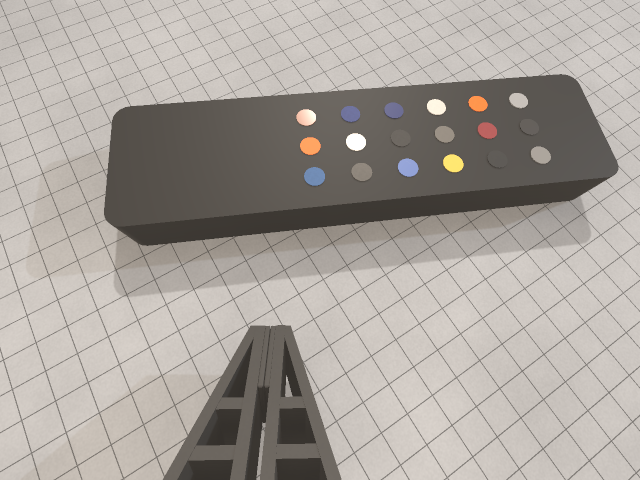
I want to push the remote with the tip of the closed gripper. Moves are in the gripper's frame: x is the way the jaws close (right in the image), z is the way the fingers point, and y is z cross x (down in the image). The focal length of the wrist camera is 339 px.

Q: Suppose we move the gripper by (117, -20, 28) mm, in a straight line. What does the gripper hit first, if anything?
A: Nothing

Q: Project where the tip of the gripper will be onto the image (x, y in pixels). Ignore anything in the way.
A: (620, 237)

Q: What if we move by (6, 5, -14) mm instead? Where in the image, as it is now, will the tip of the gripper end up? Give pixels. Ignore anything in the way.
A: (291, 398)

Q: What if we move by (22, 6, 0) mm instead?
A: (346, 357)
